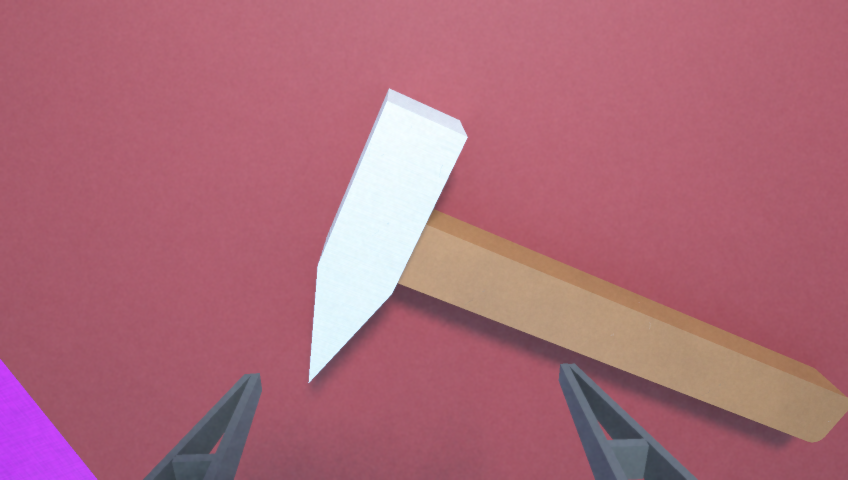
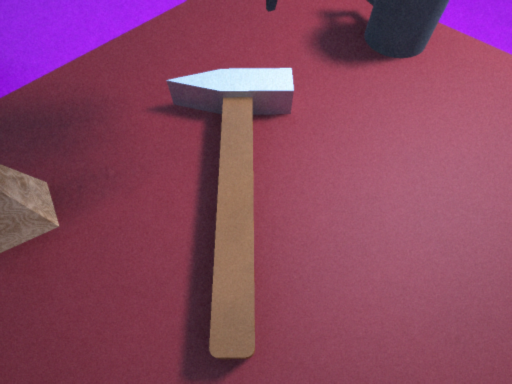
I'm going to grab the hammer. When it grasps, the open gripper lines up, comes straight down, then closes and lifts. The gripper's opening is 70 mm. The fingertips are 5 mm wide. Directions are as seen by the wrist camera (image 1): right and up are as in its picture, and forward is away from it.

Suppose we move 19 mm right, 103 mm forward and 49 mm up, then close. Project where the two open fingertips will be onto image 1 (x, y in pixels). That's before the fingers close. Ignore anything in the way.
(378, 201) and (547, 197)

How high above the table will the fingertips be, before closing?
10 mm

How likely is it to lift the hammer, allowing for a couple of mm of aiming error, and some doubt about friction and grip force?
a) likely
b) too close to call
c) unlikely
c
